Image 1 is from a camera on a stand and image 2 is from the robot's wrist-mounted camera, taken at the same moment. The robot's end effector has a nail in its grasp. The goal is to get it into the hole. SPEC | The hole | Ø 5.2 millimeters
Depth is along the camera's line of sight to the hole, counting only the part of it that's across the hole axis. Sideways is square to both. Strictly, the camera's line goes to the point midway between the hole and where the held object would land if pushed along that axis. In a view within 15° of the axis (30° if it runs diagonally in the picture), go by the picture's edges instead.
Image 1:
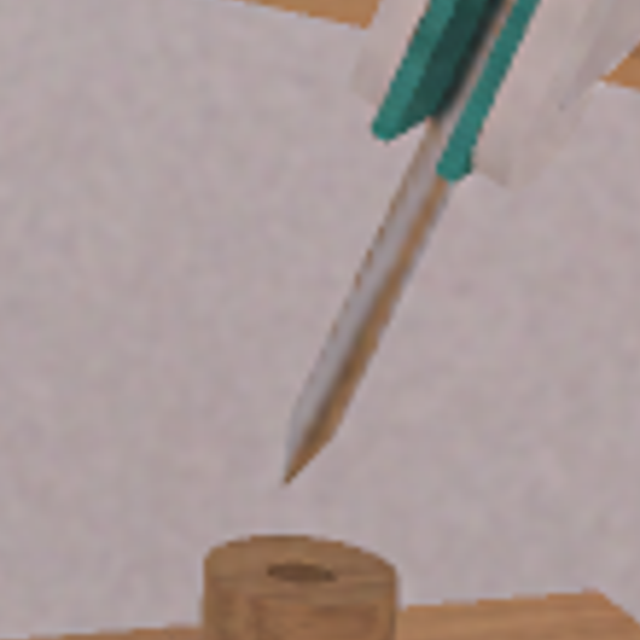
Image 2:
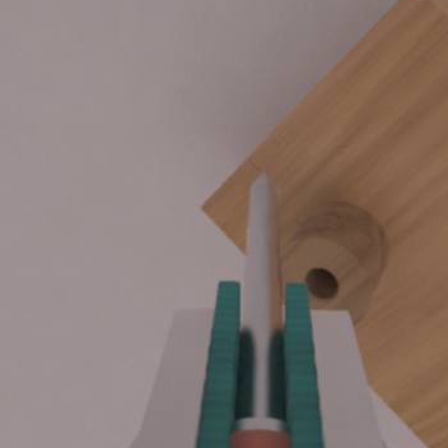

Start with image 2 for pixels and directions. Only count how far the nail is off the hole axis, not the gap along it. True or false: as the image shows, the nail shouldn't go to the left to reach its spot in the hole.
True

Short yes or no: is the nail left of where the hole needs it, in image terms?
Yes

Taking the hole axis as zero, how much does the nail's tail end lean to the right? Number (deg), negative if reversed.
19

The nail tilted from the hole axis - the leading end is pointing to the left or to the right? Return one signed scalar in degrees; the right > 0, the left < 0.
-19

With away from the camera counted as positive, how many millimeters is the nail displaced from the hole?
-9.3 mm

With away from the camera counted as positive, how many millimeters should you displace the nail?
9.3 mm
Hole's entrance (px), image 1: [301, 570]
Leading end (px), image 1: [284, 483]
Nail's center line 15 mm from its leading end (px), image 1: [354, 337]
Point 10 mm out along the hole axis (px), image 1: [309, 450]
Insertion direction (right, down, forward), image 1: [-0.03, 0.98, 0.21]
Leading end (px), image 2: [264, 173]
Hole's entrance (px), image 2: [320, 284]
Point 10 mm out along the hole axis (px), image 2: [299, 322]
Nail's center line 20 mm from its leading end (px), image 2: [263, 244]
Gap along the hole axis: 0.3 mm
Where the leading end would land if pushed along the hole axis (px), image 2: [265, 172]
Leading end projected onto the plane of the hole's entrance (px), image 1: [284, 486]
